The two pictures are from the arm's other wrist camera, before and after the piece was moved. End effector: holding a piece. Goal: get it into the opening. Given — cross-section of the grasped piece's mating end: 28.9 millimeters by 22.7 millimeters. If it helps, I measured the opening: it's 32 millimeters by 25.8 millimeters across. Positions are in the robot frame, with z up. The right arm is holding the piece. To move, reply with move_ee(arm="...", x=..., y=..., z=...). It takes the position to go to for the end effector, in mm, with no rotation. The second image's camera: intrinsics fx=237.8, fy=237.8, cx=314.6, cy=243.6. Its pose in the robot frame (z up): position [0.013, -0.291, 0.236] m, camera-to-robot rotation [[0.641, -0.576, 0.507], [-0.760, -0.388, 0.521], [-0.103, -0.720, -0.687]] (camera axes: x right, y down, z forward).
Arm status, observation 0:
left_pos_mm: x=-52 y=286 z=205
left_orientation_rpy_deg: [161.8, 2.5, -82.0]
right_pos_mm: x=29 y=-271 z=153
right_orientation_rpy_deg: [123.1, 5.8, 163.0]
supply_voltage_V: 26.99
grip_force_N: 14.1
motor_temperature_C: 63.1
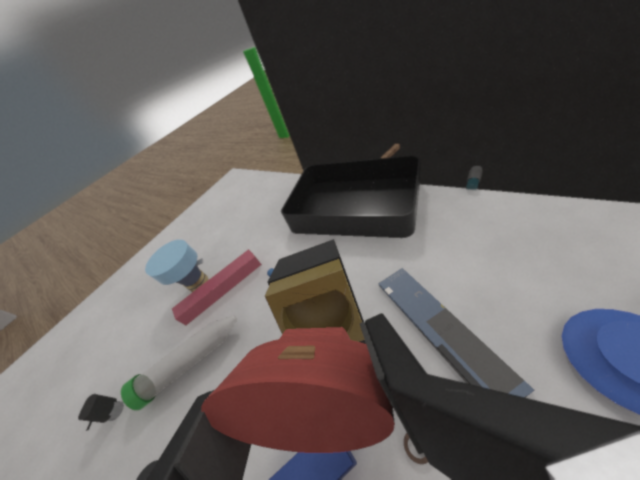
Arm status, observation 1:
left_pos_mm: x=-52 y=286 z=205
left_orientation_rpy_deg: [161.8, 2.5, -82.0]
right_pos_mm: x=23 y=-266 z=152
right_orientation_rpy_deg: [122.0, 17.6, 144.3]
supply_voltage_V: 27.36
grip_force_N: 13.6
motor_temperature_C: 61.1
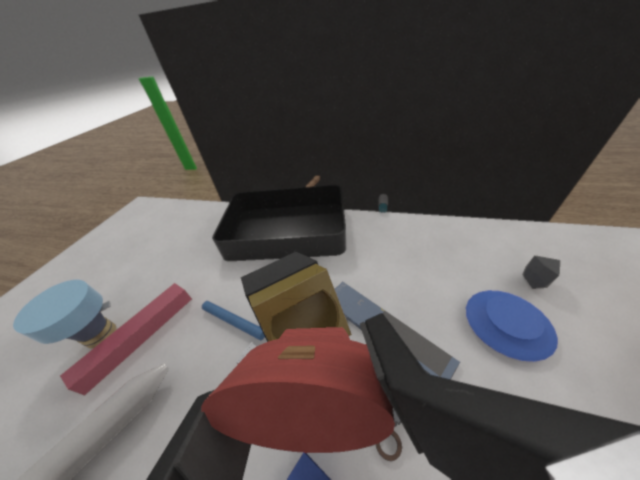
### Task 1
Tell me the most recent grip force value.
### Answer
13.6 N
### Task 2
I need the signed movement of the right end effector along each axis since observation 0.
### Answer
x=-6 y=5 z=-1
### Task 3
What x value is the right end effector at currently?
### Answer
23 mm
